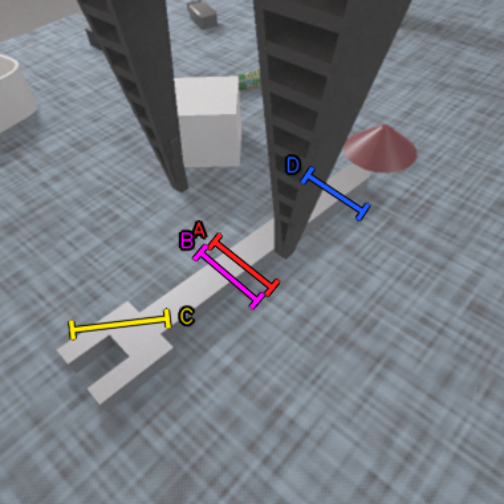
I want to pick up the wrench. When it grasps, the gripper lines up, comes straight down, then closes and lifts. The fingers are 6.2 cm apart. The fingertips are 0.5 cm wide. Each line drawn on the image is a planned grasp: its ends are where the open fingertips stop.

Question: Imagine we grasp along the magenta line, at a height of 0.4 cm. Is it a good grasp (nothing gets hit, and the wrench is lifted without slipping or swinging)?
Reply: Yes
